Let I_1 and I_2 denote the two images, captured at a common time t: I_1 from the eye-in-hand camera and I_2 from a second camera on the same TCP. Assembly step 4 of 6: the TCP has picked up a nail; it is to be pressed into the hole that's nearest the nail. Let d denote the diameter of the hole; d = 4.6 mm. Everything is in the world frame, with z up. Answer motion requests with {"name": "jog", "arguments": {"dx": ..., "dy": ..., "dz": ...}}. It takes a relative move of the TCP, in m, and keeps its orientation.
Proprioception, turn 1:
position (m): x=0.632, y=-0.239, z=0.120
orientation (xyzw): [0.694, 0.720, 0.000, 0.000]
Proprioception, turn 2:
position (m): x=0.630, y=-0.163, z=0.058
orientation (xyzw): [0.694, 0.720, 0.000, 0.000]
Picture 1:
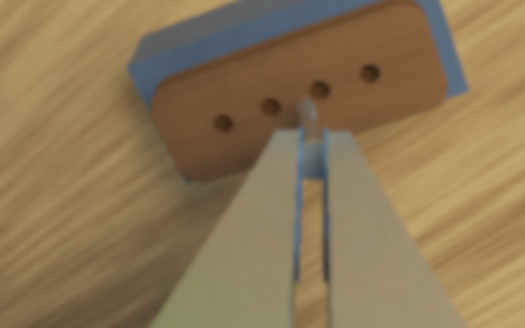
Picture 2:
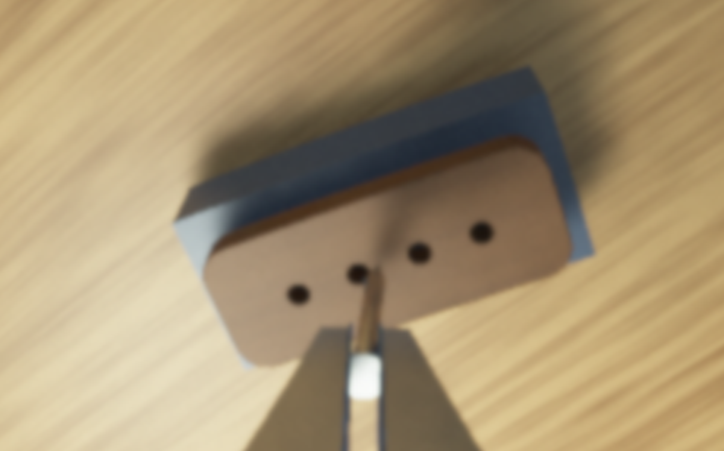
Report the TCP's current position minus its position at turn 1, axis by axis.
x=-0.002, y=0.076, z=-0.062

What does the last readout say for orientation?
[0.694, 0.720, 0.000, 0.000]

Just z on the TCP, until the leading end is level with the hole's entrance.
{"name": "jog", "arguments": {"dx": 0.000, "dy": 0.000, "dz": 0.000}}
